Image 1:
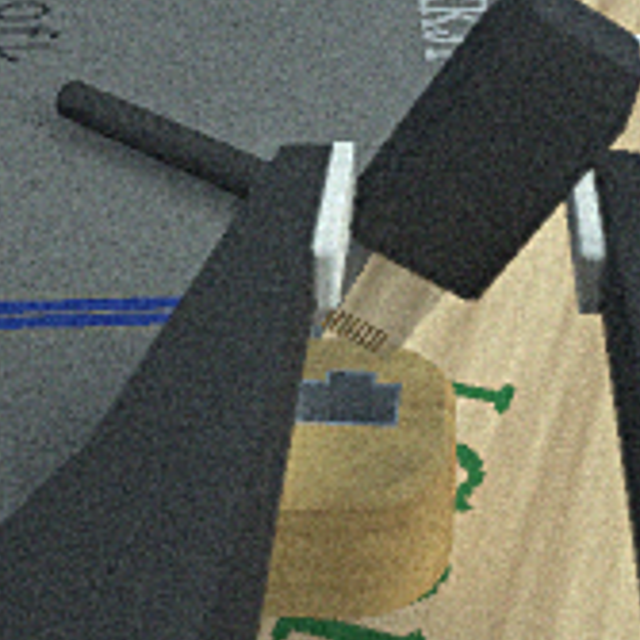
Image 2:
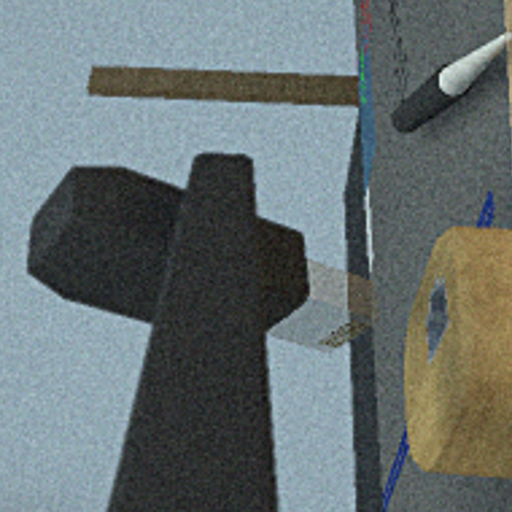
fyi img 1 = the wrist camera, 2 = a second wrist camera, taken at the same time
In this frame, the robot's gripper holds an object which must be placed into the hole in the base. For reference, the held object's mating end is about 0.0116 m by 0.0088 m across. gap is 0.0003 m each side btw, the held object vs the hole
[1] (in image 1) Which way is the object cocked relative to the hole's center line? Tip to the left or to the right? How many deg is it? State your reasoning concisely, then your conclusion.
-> Tip at (348, 322)
30 mm back along its center line: (486, 152)
If it were straight, that would be at (344, 99)
The difference has a component of 139.6 px to the right
At about 8.93 px/mm, that's 139.6 / 8.93 = 15.6 mm
Its rear end leans asin(15.6 / 30) = 31° that way, so its tip points to the left
Answer: left, 31°

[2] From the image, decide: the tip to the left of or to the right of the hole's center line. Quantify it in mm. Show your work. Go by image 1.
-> Tip at (348, 322), hole at (347, 403)
Gap along the axis ≈ 12.5 mm
Pushed straight in, it lands at (350, 406)
Its miss has a component of 3.1 px to the right
Scale that way ≈ 8.06 px/mm
Offset = 3.1 / 8.06 = 0.4 mm
Answer: right, 0.4 mm

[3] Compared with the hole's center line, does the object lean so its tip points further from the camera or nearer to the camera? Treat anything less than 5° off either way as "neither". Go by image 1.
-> further

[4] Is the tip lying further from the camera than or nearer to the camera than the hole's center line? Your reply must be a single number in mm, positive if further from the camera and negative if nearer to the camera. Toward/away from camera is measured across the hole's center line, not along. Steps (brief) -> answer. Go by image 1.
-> Image 1: tip at (348, 322), hole at (347, 403)
Image 2: tip at (353, 318), hole at (437, 322)
Let g be the gap along the axis, d the offset away from image 1's camera, and s the offset to the right in image 1
s ≈ 0.4 mm
In image 1 it looks 9.2 mm out along the axis: 0.77 g + 0.63 d = 9.2
In image 2 it looks 0.3 mm across the axis (down is positive): -0.78 d - 0.62 s = 0.3
Solving: g = 12.5 mm, d = -0.7 mm
Answer: -0.7
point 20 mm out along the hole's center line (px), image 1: (344, 266)
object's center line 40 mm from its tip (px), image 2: (116, 242)
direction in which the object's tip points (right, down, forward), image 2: [0.86, 0.28, 0.42]
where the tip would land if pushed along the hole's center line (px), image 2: (437, 324)
